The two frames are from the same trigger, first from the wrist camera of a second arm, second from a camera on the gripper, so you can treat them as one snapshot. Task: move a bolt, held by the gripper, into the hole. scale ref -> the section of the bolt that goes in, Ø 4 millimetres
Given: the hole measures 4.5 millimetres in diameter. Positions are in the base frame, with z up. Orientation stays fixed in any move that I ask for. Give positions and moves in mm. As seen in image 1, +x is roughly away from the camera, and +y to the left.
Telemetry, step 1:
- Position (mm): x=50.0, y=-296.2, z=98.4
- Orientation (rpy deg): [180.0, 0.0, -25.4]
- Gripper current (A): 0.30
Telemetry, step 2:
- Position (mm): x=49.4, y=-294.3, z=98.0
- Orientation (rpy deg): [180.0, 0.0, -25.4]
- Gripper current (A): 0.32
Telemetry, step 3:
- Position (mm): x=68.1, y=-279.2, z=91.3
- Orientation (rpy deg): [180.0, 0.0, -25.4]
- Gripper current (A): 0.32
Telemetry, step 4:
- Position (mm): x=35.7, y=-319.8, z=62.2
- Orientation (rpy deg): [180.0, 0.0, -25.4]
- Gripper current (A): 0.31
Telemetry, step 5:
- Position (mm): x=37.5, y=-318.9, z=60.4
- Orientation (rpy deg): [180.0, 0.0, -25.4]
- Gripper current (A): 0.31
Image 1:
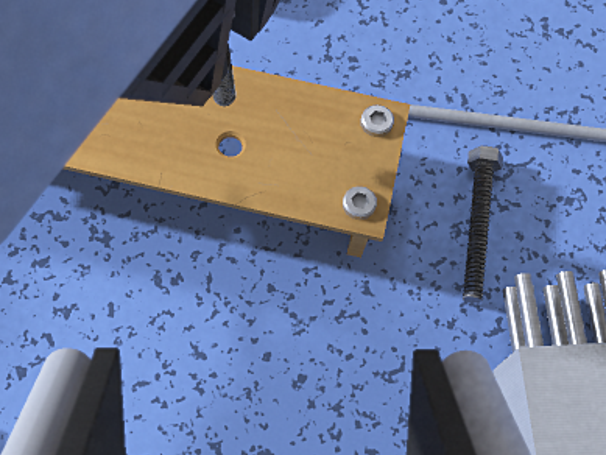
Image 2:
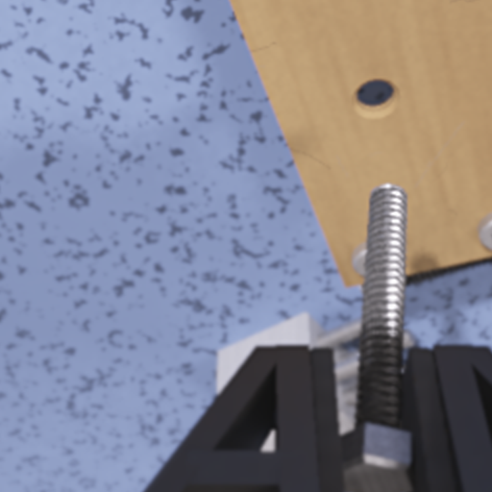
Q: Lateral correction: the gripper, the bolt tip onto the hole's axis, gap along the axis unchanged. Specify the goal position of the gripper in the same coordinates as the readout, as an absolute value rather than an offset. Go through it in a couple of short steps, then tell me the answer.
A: Now at x=37.5, y=-318.9, z=60.4
Move by x=0.0, y=-1.0, z=0.0
x: 37.5 + 0.0 = 37.5
y: -318.9 - 1.0 = -319.9
z: 60.4 + 0.0 = 60.4
So: x=37.5, y=-319.9, z=60.4
